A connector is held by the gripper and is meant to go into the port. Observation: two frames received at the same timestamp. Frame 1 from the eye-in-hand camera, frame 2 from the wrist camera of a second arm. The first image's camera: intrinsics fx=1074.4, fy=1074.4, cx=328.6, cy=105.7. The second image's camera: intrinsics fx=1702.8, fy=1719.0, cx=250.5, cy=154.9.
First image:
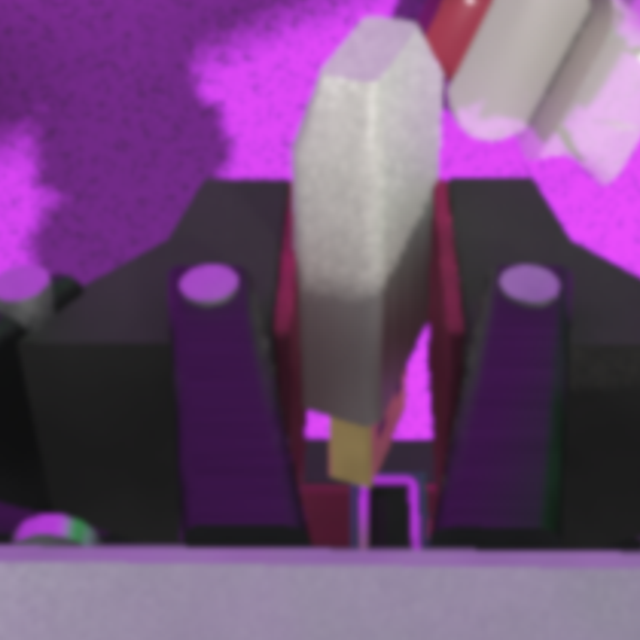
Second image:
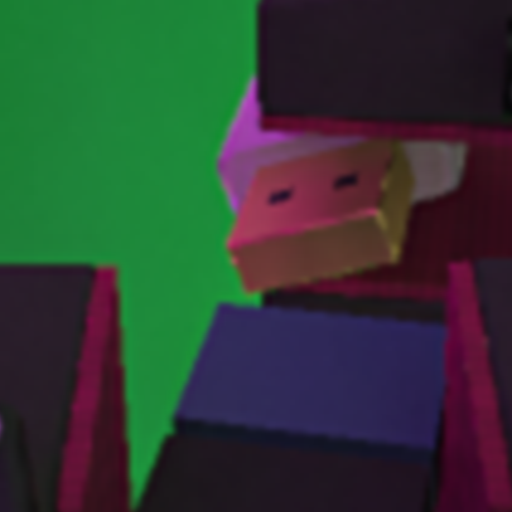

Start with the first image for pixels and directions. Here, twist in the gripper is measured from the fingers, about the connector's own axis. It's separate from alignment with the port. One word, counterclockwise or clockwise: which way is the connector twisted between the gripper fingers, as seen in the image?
clockwise
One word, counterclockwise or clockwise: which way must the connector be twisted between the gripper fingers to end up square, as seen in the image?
counterclockwise
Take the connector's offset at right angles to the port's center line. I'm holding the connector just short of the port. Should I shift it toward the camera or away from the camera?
I should shift it toward the camera.
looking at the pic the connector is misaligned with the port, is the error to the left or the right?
to the left
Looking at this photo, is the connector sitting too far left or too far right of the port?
It's sitting too far left.
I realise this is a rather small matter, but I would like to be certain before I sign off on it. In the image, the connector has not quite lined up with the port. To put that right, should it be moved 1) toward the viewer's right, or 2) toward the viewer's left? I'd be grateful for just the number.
1
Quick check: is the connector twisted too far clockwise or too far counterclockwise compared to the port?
clockwise
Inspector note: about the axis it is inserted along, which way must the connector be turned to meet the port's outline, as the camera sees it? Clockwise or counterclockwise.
counterclockwise
